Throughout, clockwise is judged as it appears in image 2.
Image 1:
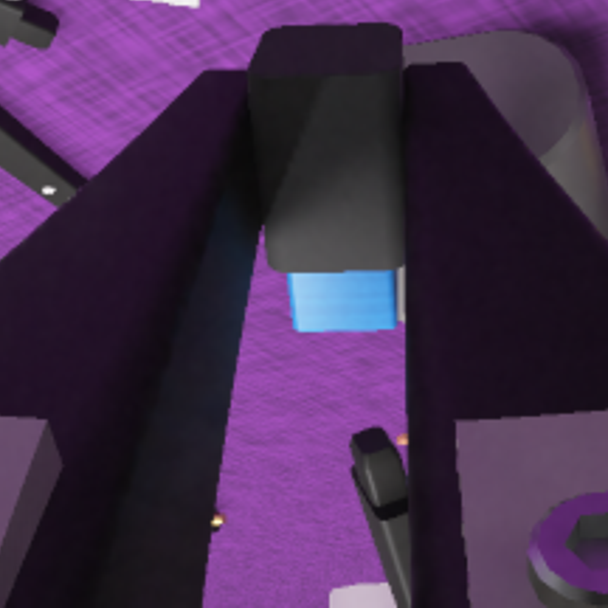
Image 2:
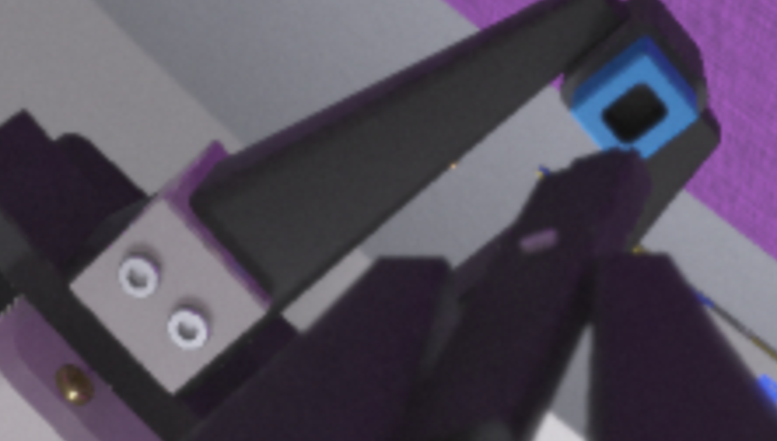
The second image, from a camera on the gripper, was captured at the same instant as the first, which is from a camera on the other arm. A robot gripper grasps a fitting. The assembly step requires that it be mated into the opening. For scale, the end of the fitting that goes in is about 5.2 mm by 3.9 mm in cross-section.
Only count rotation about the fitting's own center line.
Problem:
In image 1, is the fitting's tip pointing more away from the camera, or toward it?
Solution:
toward
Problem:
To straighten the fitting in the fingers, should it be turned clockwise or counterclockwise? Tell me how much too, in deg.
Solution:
17.8° clockwise
